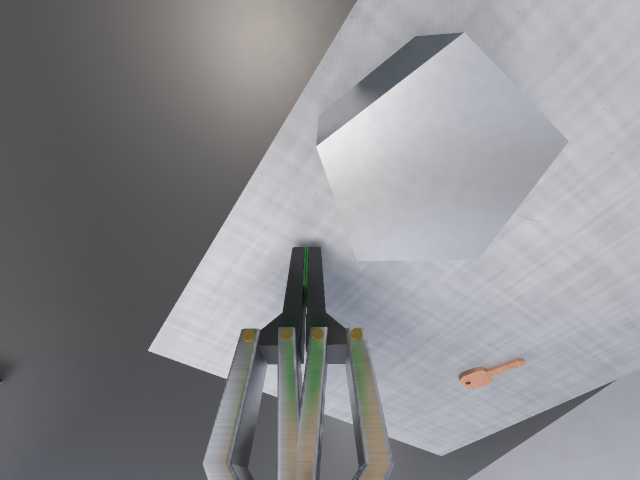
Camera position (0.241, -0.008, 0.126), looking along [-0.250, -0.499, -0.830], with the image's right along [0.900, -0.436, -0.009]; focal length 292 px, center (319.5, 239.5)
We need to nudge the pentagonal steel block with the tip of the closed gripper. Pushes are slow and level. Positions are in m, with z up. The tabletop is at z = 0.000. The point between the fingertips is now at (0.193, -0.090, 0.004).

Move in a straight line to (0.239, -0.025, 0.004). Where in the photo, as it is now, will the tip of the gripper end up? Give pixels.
(339, 96)

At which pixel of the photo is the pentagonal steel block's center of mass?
(414, 158)

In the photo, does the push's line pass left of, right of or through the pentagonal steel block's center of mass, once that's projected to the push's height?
Left of it

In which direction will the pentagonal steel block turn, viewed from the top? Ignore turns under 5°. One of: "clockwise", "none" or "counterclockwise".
clockwise
